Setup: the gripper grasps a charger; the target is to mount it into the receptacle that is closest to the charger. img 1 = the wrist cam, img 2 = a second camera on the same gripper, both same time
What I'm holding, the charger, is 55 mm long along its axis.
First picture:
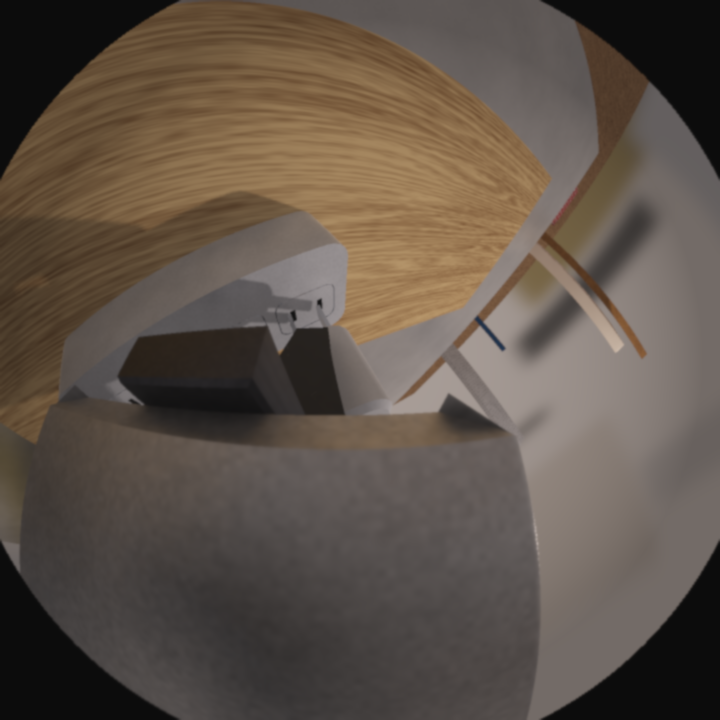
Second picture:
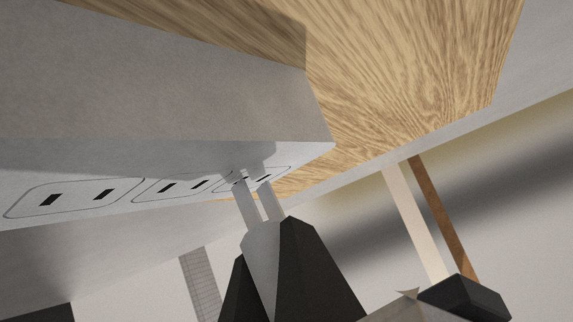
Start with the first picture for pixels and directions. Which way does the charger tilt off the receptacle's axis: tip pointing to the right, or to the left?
Right
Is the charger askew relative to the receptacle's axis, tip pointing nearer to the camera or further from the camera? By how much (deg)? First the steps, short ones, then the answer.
If it were straight, the charger would be seen about 54° from end-on
It's seen about 41° from end-on
Its tail end leans 54 - 41 = 13° nearer to the camera, so its tip points further from the camera
So: 13° further
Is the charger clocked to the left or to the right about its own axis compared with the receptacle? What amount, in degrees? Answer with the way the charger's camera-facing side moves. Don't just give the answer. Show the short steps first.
Across its tip, its midline runs from (288, 320) to (319, 309)
Matched to the receptacle, that would run from (288, 320) to (319, 309)
So it's rolled about 0°
So: 0°
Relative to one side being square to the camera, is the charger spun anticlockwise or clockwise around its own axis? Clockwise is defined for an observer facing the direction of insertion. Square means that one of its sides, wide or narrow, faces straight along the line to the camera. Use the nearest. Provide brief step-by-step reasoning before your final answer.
Across its tip, its midline runs from (288, 320) to (319, 309)
Square to the camera, that would run from (289, 322) to (319, 308)
So it's rolled about 9° clockwise
So: Clockwise
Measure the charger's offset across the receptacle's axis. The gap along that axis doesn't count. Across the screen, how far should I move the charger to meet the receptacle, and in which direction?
2.0 mm to the right
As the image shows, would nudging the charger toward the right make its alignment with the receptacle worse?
No
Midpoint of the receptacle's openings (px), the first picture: (306, 310)
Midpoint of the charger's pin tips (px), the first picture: (304, 315)
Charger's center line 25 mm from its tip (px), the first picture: (323, 355)
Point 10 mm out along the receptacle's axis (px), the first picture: (317, 326)
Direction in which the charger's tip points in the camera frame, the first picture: [-0.42, -0.71, 0.56]
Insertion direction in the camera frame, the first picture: [-0.54, -0.76, 0.35]
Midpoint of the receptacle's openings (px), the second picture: (252, 179)
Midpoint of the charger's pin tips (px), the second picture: (249, 184)
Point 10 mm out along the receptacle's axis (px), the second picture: (261, 204)
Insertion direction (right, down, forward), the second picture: [-0.36, -0.91, 0.22]
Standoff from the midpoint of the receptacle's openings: 1.7 mm
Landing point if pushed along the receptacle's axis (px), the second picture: (248, 179)
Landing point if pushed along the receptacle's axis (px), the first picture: (302, 312)
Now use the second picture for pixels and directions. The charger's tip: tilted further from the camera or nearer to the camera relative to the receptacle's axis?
Further
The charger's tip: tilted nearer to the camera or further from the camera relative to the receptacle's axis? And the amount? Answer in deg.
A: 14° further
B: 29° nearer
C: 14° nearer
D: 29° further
A
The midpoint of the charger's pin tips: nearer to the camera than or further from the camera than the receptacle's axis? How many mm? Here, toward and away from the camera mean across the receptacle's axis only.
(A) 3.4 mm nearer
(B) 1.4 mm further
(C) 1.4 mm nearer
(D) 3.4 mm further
C
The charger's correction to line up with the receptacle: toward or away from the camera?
Away
